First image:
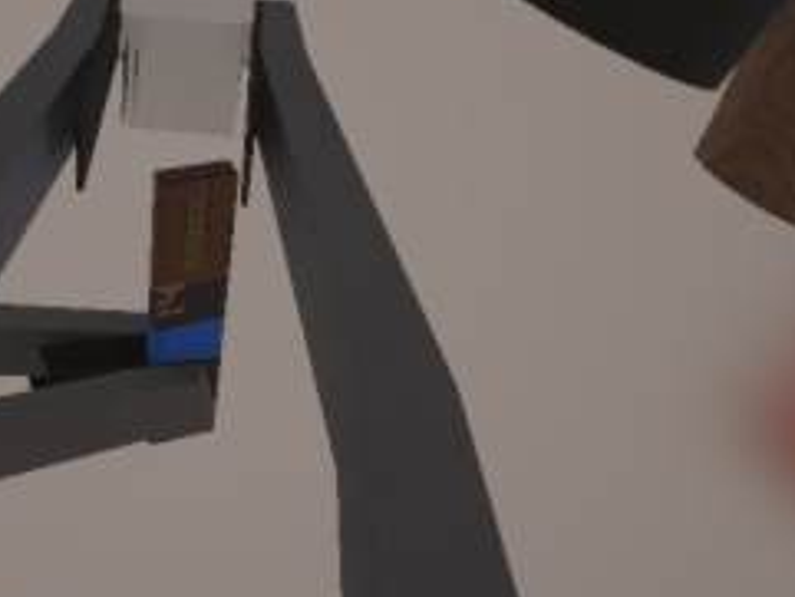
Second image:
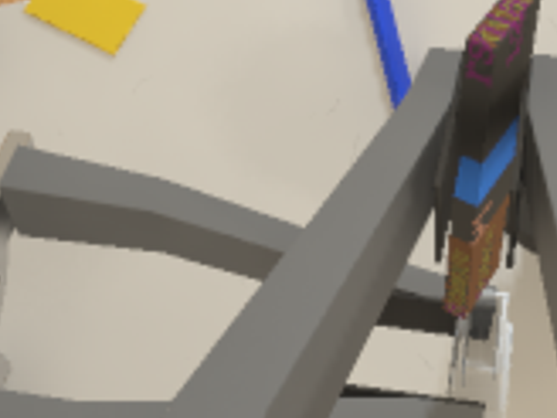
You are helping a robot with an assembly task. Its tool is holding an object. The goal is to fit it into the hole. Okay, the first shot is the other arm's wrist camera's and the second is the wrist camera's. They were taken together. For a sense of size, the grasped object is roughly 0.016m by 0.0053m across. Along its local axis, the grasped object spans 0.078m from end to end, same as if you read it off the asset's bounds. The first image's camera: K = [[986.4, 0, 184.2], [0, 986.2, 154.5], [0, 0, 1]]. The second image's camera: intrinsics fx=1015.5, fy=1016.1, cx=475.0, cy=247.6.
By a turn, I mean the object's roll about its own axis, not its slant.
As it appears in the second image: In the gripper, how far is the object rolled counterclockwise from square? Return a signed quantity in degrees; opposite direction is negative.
-23
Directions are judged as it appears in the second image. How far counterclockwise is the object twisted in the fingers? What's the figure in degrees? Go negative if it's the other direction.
-23
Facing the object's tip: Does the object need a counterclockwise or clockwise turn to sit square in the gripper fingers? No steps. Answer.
clockwise
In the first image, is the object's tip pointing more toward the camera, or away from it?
toward
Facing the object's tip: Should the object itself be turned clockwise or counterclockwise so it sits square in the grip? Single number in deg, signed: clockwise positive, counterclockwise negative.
23
